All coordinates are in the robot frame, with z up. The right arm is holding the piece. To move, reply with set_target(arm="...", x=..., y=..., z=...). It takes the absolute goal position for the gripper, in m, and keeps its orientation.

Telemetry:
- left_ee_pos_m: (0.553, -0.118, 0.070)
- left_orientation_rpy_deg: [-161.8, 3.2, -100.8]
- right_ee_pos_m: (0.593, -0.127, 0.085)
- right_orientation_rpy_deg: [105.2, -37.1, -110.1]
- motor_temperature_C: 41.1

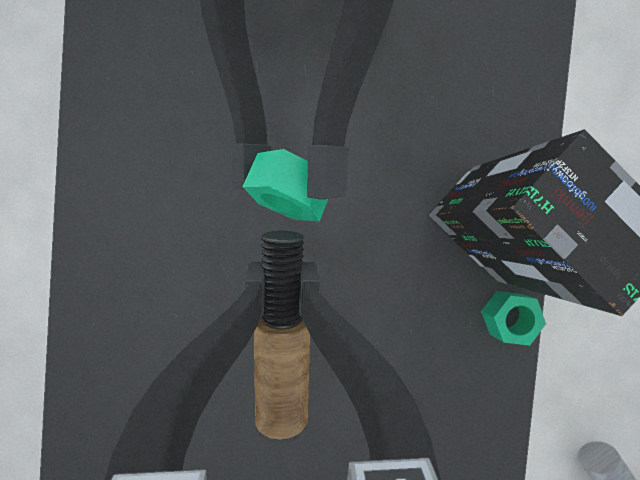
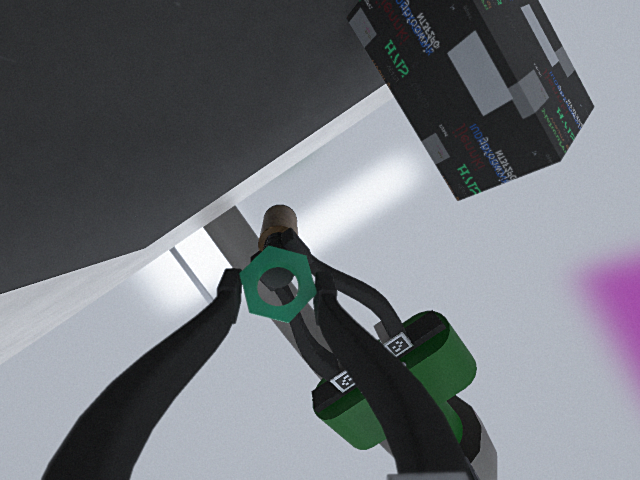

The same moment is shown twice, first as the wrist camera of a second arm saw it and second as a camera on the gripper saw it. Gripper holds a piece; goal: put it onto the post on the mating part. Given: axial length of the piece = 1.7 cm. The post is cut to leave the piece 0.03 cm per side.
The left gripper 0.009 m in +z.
set_target(arm="left", x=0.553, y=-0.118, z=0.079)
